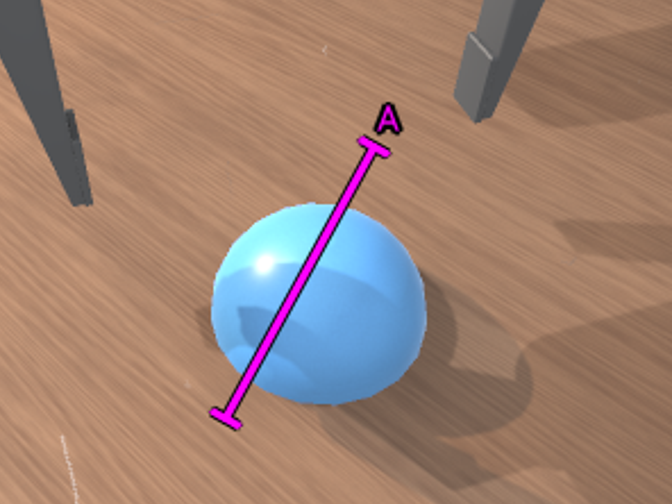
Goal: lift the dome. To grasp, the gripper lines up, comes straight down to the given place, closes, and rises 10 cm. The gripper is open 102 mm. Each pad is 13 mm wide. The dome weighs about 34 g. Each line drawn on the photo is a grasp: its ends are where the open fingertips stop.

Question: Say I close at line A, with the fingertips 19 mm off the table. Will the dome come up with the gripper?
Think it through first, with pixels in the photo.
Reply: Open fingertips: (225, 418) and (374, 147)
Way in: clear.
The fingers overlap it by 11 mm from their tips.
They meet a corner or a slope.
That's too steep for friction to hold.
Answer: No.
